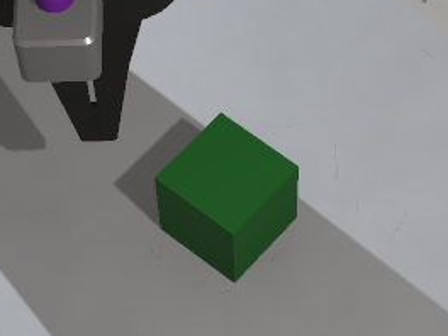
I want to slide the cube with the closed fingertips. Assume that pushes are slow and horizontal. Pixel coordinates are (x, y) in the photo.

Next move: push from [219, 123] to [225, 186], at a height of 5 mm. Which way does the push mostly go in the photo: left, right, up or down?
down

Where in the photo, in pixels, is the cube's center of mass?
[227, 198]

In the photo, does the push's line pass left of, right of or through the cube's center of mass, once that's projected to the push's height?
Through it

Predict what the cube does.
It slides along with almost no turn.
